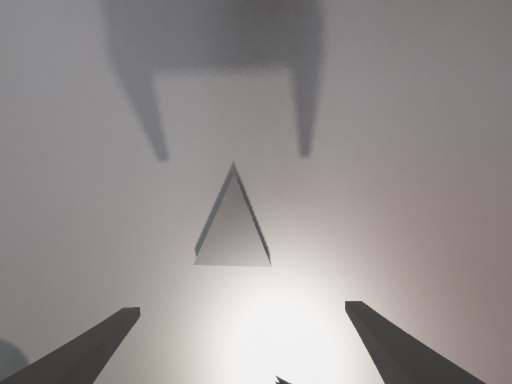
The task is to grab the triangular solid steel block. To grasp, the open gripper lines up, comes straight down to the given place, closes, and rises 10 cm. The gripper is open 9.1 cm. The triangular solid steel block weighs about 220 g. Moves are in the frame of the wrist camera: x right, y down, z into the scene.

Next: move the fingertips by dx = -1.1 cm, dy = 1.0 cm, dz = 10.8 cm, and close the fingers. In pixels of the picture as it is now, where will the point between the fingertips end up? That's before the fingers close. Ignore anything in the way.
[232, 274]

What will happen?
The fingers miss it, and close on air.

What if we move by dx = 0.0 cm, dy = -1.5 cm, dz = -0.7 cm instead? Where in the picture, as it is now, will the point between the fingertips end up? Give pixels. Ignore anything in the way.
[241, 279]

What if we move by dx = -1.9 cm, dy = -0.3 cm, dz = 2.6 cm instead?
[207, 286]

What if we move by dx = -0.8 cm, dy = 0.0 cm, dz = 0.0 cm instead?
[224, 307]
